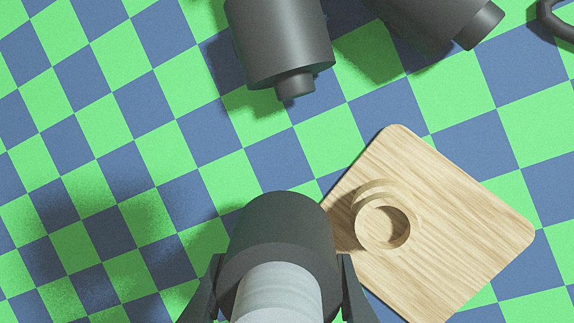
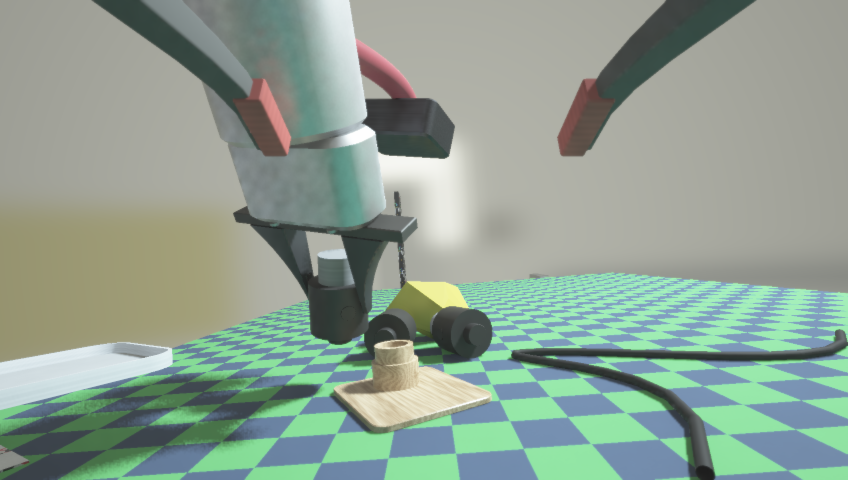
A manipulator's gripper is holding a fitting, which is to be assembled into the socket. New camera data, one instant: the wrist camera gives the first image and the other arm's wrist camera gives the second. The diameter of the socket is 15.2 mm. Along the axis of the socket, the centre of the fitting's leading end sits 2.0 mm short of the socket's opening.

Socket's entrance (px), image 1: [386, 227]
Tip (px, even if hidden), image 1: [284, 223]
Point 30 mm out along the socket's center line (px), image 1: [392, 270]
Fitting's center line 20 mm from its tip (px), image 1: [281, 259]
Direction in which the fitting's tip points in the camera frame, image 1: [0.03, -0.36, 0.93]
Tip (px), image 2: [340, 339]
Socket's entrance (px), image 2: [393, 344]
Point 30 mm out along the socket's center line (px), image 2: [389, 287]
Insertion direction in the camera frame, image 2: [0.07, 1.00, -0.04]
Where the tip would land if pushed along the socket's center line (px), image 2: [340, 343]
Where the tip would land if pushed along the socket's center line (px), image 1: [285, 221]
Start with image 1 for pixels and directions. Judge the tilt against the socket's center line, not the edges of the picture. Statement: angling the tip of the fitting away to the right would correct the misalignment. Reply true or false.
true
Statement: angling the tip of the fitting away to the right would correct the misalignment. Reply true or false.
true
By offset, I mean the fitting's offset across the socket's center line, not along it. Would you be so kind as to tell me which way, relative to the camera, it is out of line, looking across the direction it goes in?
Away from the camera
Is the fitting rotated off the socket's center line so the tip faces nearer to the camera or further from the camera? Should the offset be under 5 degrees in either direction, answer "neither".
Nearer
